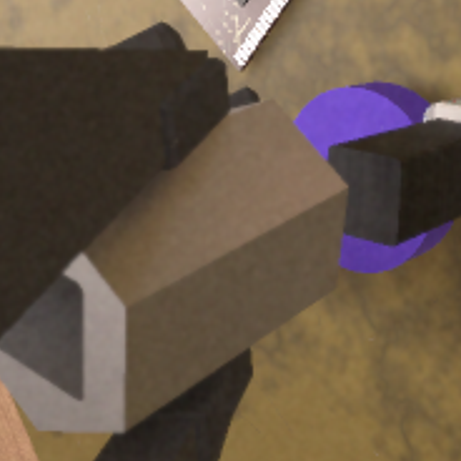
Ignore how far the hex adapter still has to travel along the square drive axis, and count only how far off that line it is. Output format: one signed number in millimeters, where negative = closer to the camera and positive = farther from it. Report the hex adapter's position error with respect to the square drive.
-3.1
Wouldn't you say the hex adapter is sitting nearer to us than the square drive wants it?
Yes
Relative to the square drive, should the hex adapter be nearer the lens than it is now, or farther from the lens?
Farther
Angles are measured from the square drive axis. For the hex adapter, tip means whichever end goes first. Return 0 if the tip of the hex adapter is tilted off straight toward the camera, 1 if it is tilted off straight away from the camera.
0
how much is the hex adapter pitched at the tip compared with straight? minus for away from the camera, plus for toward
+3°
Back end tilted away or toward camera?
away
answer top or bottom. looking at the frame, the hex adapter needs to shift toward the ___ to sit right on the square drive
bottom
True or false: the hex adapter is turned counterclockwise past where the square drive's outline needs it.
False
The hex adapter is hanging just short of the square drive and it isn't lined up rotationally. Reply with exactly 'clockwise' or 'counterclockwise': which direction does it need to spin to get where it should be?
counterclockwise
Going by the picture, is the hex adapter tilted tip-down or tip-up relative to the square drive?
tip-up
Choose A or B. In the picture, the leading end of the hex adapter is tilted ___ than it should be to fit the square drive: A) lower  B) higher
B
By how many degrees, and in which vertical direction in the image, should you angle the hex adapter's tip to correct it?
7° down
